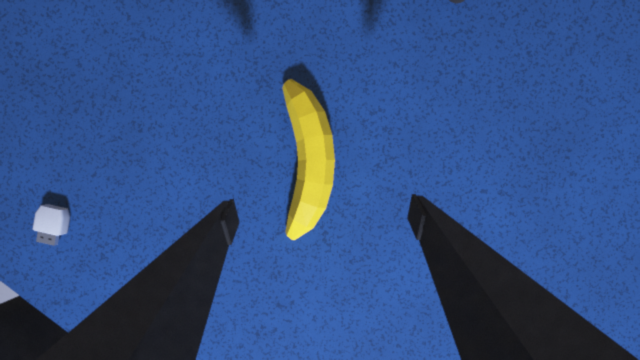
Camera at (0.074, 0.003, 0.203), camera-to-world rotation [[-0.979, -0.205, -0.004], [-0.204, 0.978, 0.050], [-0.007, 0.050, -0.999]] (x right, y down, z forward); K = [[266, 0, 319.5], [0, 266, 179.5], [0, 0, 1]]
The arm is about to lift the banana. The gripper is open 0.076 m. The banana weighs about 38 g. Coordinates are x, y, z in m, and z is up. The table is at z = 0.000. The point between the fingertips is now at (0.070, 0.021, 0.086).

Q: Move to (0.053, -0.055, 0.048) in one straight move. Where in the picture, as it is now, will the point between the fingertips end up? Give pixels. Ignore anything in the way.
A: (379, 73)

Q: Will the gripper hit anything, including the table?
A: No.

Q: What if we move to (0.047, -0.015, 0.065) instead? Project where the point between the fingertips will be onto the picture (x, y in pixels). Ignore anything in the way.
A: (381, 142)

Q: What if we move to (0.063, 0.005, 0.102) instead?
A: (350, 175)
